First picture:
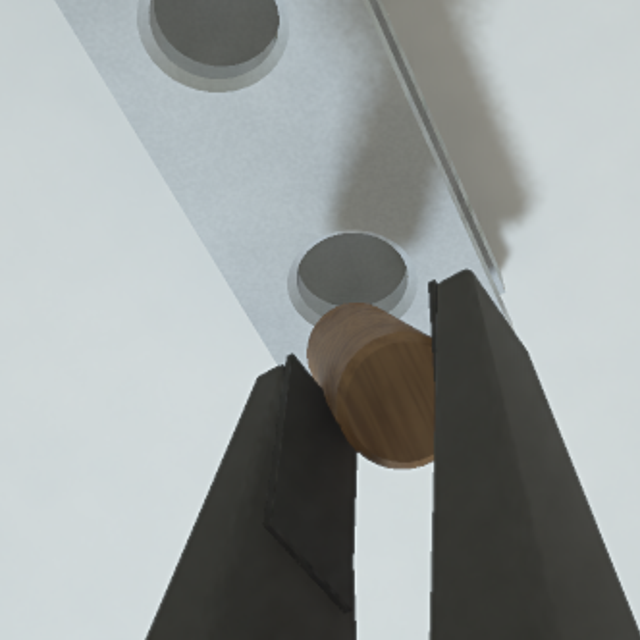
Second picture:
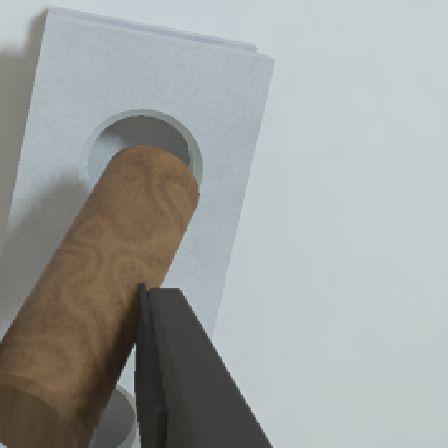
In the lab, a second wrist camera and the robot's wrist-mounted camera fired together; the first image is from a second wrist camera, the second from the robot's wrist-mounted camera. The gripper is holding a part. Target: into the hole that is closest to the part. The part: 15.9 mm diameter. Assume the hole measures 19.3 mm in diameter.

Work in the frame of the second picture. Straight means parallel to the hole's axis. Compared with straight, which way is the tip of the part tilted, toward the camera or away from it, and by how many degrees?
Toward the camera, 17.3°

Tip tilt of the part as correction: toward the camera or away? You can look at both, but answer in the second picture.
As correction, the tip should be tilted 17.3° away from the camera.

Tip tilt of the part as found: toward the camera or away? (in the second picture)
As found, the tip is tilted 17.3° toward the camera.

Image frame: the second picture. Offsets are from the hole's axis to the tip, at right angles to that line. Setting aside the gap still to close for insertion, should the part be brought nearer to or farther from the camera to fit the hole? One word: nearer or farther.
farther

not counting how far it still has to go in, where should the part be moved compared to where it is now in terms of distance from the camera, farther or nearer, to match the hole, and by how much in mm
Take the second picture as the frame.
farther, 2 mm

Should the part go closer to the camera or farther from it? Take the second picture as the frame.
Farther

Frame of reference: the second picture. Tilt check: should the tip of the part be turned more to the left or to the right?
left

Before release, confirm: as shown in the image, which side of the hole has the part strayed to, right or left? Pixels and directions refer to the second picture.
Right
